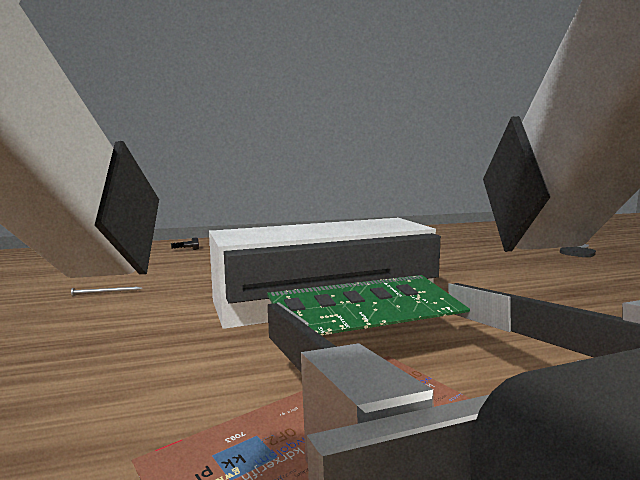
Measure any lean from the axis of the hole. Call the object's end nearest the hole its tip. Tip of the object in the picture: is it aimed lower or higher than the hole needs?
higher
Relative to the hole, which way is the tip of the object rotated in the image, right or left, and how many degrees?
Left, 2 degrees
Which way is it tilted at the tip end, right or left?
left
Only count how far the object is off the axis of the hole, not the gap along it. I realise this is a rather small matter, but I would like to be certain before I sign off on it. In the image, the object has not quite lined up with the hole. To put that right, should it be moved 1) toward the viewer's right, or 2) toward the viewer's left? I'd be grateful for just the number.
2
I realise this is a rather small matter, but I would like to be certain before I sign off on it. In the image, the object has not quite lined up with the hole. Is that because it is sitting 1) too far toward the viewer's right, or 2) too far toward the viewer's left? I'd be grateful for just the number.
1
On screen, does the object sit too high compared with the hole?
Yes
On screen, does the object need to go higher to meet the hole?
No
